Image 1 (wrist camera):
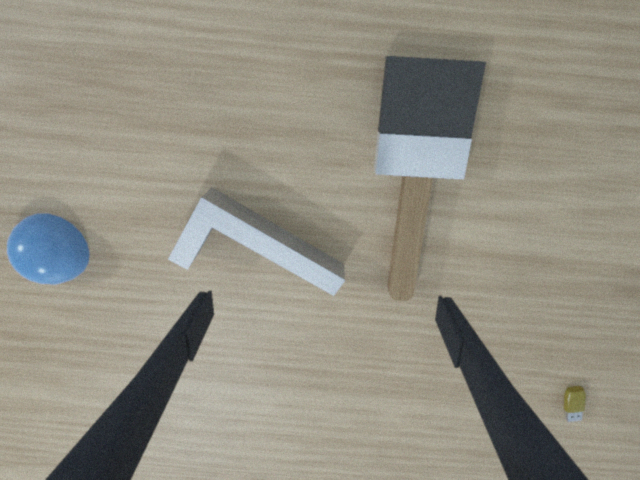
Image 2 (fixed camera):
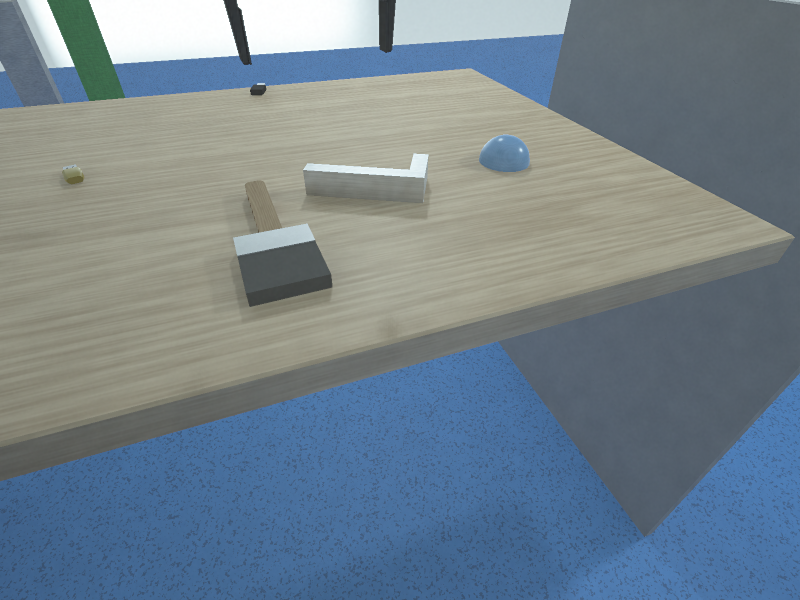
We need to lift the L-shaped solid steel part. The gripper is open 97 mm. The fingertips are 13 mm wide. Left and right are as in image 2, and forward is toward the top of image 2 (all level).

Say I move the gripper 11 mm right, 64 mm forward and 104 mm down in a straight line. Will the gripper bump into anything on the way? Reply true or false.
false
